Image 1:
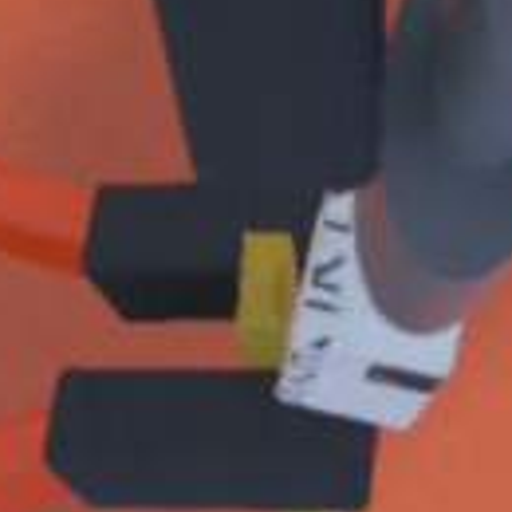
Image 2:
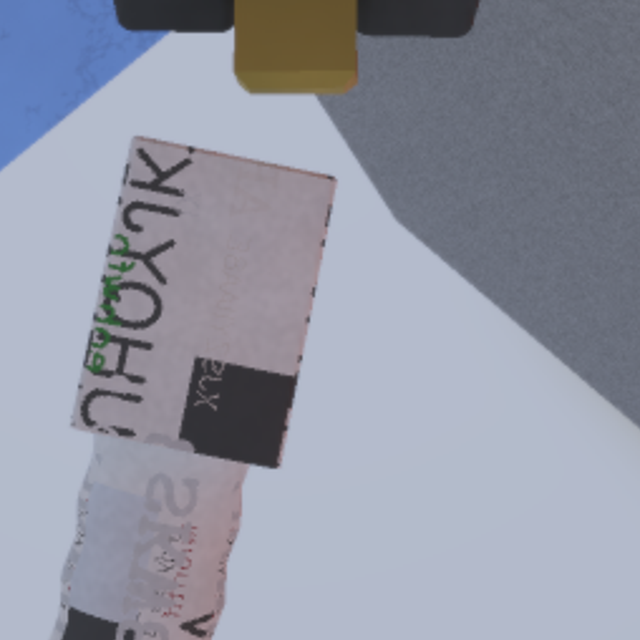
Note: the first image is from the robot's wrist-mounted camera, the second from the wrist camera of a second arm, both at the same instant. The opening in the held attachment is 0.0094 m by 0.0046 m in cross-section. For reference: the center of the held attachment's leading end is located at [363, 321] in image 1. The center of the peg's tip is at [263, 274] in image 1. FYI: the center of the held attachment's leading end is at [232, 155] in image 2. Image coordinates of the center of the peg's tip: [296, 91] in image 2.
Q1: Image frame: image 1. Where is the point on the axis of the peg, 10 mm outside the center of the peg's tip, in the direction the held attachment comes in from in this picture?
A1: [252, 217]

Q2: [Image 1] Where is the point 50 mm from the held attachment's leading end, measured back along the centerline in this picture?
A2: [461, 127]

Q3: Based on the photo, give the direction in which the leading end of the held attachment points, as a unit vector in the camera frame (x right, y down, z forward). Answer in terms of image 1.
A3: [-0.12, 0.27, 0.95]

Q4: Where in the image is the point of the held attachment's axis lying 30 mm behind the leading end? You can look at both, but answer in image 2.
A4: [151, 546]

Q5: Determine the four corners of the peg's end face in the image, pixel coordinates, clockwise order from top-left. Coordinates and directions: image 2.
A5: [248, 88], [343, 87], [343, 93], [250, 95]

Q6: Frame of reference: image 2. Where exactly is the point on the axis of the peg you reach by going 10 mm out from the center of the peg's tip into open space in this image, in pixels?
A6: [296, 231]

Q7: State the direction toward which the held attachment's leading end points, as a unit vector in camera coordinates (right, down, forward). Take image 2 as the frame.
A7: [0.20, -0.98, 0.09]

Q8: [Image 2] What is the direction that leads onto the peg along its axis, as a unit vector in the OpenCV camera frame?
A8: [0.01, -0.96, 0.27]

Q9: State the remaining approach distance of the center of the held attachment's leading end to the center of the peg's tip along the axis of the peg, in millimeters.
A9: 2.9 mm

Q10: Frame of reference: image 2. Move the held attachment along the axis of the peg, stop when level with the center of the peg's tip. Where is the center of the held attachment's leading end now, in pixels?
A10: [233, 118]

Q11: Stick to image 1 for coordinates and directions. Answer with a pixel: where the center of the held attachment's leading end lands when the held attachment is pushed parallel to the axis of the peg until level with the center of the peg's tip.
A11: [364, 336]

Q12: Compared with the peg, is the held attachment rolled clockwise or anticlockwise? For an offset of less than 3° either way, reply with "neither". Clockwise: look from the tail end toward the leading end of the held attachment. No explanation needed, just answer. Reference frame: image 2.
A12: clockwise

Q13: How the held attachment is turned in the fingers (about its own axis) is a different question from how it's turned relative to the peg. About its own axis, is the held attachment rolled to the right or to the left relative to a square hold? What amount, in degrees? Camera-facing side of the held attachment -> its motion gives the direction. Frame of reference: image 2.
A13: right, 11°

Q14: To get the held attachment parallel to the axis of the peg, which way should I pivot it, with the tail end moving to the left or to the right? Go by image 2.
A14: right

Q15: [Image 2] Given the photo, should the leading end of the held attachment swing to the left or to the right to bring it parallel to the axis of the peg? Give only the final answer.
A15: left

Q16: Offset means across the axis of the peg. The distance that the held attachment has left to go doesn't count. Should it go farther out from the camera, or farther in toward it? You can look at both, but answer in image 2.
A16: Farther in toward the camera, 9.1 mm.

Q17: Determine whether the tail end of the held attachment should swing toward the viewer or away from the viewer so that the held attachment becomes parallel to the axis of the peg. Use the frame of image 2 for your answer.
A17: toward

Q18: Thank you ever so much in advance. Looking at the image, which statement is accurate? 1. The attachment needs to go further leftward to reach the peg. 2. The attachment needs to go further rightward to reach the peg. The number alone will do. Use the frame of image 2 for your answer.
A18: 2

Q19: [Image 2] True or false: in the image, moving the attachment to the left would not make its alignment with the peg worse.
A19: False

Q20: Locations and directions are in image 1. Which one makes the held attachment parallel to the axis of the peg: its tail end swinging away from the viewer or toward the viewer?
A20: away
